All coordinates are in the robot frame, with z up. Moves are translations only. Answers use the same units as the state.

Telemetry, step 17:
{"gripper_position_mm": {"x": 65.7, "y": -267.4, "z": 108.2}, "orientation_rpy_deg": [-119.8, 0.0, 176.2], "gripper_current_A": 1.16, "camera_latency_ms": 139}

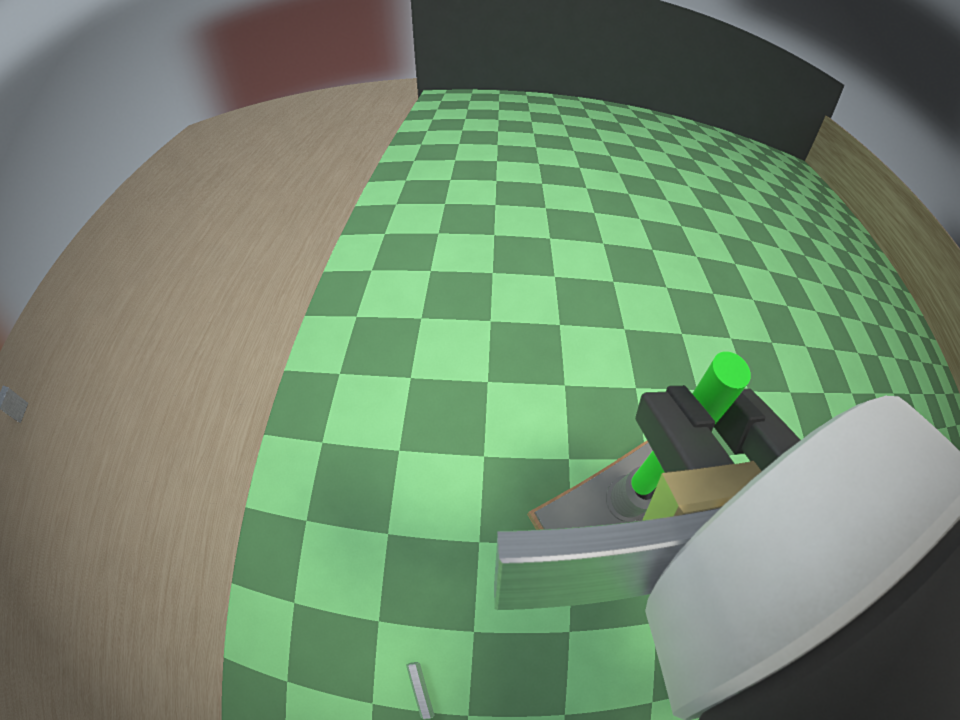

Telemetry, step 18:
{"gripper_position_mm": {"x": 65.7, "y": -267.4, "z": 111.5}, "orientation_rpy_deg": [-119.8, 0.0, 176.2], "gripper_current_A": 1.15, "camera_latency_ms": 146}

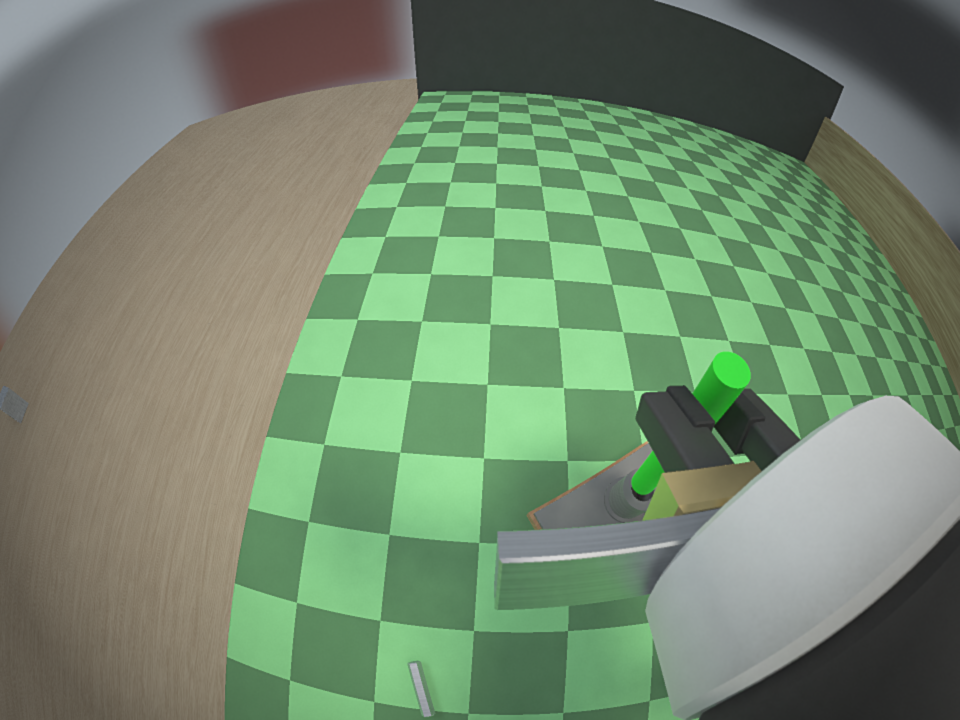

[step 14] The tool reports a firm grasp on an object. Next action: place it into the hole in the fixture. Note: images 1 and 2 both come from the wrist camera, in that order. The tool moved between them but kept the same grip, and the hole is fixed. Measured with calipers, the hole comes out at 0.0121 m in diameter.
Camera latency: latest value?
146 ms
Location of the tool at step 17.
{"x": 65.7, "y": -267.4, "z": 108.2}
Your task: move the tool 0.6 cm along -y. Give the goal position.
{"x": 65.7, "y": -273.4, "z": 111.5}
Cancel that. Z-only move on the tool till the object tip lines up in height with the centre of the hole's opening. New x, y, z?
{"x": 65.7, "y": -267.4, "z": 99.6}
